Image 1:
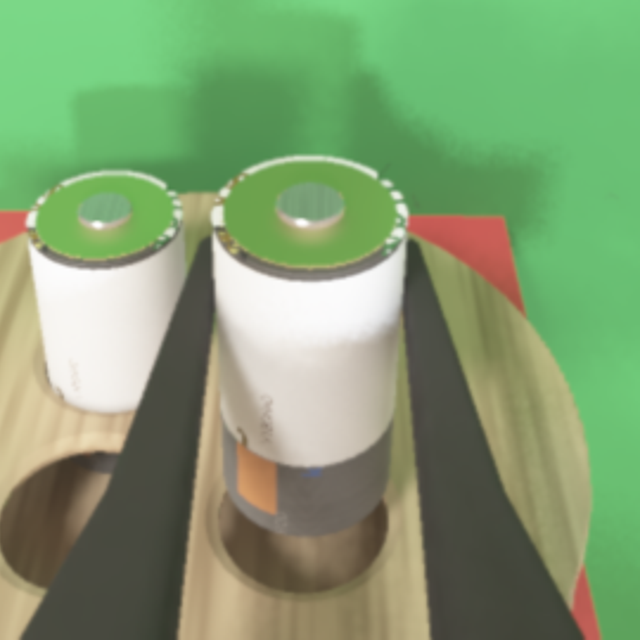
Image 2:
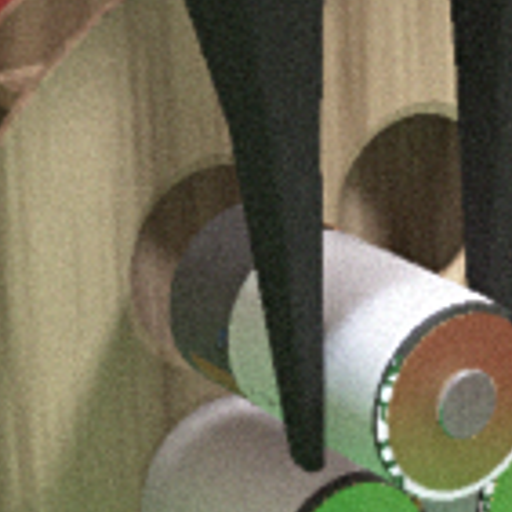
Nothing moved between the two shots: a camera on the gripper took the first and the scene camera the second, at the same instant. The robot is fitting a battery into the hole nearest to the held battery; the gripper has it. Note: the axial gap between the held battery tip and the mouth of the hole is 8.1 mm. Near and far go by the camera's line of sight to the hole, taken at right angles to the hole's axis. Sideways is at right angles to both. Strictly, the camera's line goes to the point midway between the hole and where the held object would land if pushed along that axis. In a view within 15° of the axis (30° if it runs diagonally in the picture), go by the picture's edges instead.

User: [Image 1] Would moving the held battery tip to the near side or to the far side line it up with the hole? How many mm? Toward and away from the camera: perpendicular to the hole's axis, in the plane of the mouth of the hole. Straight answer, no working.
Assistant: 2 mm to the near side
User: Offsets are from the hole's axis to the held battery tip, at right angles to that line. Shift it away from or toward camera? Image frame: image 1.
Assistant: Toward
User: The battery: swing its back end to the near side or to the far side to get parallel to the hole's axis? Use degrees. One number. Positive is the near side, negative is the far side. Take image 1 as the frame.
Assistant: 0.0
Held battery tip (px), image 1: (306, 466)
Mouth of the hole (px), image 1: (303, 511)
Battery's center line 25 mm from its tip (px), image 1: (308, 348)
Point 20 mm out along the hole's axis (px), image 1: (305, 422)
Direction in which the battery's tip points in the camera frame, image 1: [-0.02, 0.86, 0.50]
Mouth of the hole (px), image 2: (217, 260)
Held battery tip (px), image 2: (247, 290)
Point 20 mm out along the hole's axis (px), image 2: (296, 301)
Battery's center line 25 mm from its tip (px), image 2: (350, 344)
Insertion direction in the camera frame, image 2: [-0.62, -0.21, 0.75]
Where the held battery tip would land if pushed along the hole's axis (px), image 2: (215, 274)
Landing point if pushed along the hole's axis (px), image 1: (306, 501)
